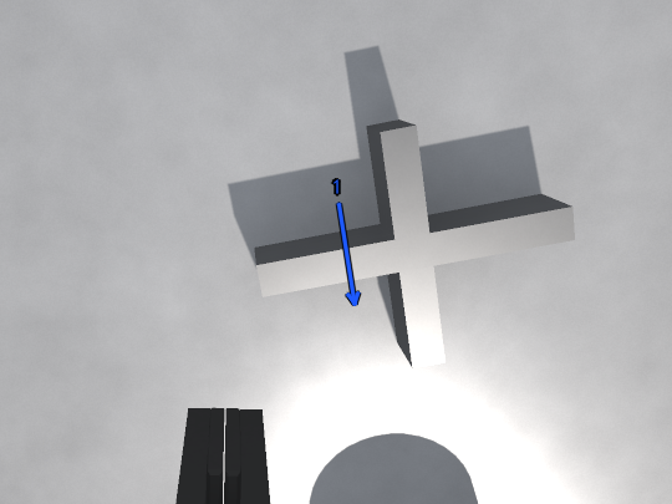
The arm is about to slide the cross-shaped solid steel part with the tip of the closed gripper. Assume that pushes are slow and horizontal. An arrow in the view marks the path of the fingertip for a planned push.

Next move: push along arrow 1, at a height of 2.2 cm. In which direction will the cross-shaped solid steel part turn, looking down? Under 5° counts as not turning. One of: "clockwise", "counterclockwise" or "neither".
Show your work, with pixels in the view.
The push goes from [339, 204] to [354, 303].
In the view, it goes mostly down.
The center of mass is at [405, 244]. Projected to the push's height, it's at [410, 249].
The push's line passes left of the center of mass.
Pushing down, left of the center of mass, turns it counterclockwise.
Answer: counterclockwise
